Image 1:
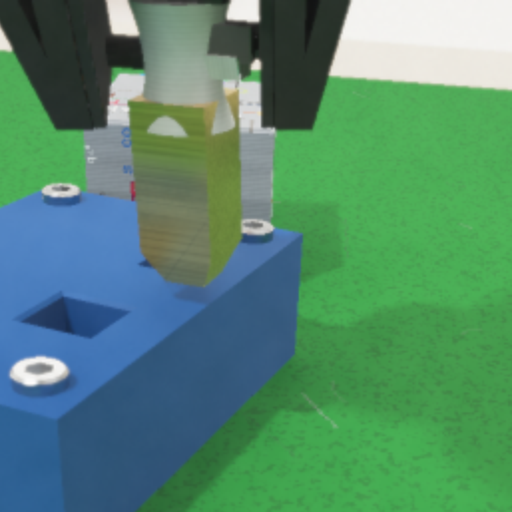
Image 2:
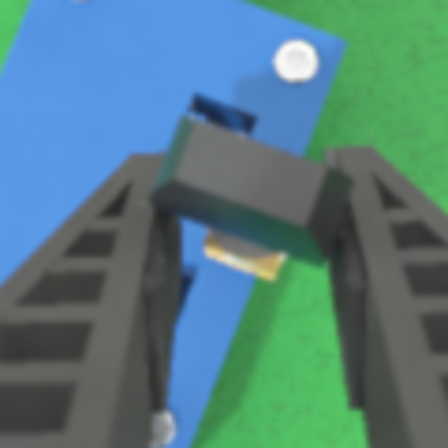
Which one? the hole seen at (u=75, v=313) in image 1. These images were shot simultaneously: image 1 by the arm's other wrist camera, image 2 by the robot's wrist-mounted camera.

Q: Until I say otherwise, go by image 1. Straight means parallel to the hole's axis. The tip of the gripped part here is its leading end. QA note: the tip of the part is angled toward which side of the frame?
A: Right
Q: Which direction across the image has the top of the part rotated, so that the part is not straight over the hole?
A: Left
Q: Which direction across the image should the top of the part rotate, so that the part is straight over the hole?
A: Right
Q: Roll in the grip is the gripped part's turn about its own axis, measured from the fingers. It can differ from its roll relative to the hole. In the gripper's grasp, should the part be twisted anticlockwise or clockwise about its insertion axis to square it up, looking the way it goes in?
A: Anticlockwise
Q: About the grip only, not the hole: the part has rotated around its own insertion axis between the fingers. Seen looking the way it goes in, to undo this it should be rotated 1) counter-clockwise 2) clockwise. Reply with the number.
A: 1
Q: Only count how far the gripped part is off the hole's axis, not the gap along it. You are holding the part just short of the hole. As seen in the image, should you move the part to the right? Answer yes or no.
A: No
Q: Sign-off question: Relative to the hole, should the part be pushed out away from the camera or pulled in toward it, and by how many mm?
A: In toward the camera, 4 mm
